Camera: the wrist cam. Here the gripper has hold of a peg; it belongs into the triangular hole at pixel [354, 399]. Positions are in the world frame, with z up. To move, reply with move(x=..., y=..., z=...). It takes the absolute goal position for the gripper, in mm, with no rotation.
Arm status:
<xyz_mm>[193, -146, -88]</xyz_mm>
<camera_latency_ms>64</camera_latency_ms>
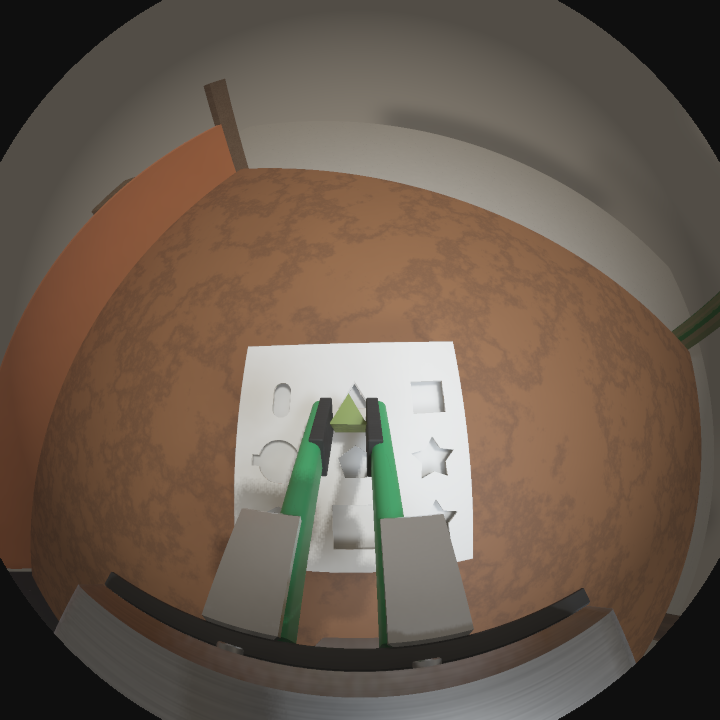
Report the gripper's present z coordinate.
-88
